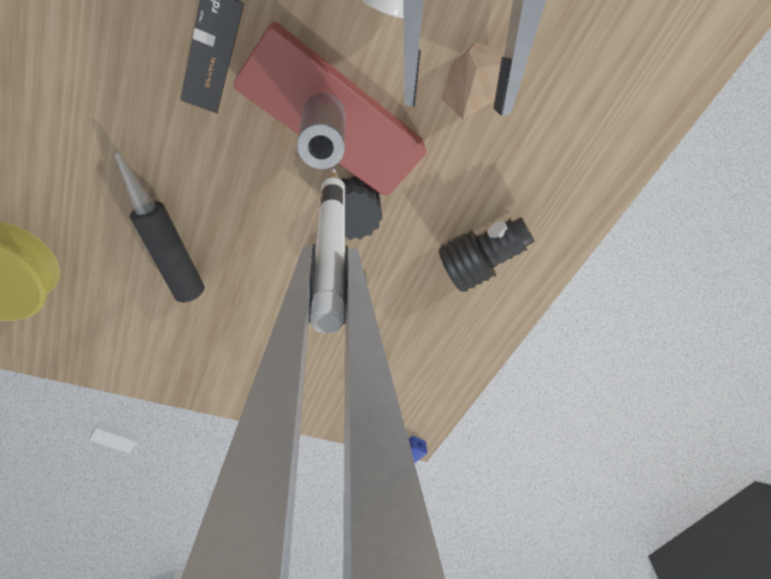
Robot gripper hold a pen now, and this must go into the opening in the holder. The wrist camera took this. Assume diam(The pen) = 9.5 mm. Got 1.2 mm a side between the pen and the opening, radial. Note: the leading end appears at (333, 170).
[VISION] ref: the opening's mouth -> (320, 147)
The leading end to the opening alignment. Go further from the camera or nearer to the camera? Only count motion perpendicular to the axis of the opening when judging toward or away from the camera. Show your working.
Leading end at (333, 170), opening at (320, 147)
Gap along the axis ≈ 16.5 mm
Pushed straight in, it lands at (334, 154)
Its miss has a component of 5.2 px further from the camera
Scale that way ≈ 2.07 px/mm
Offset = 5.2 / 2.07 = 2.5 mm
Answer: Nearer

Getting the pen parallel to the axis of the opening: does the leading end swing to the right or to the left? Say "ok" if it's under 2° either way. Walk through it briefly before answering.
Leading end at (333, 170)
50 mm back along its center line: (331, 232)
If it were straight, that would be at (331, 232)
The difference has a component of 0.0 px to the left
At about 2.8 px/mm, that's 0.0 / 2.8 = 0.0 mm
Its rear end leans asin(0.0 / 50) = 0° that way
Answer: ok

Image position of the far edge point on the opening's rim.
(320, 159)

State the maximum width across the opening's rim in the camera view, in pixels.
27

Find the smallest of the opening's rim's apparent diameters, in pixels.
25

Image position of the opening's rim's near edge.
(321, 135)

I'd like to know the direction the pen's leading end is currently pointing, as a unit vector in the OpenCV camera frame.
[-0.05, -0.61, 0.79]

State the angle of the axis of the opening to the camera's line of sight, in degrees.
24

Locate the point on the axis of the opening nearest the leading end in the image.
(319, 163)
